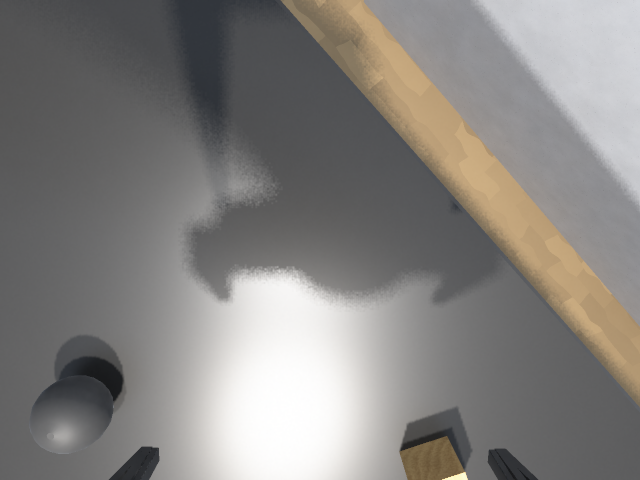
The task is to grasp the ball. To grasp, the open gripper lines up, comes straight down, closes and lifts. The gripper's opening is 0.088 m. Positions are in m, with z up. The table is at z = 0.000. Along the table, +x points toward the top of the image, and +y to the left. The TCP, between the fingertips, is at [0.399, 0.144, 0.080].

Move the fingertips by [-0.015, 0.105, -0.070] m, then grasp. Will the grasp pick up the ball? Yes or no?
No

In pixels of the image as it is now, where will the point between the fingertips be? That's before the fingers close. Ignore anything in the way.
[82, 378]

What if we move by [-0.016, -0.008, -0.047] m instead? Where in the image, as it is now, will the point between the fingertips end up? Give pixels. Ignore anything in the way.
[341, 407]

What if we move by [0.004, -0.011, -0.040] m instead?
[351, 369]
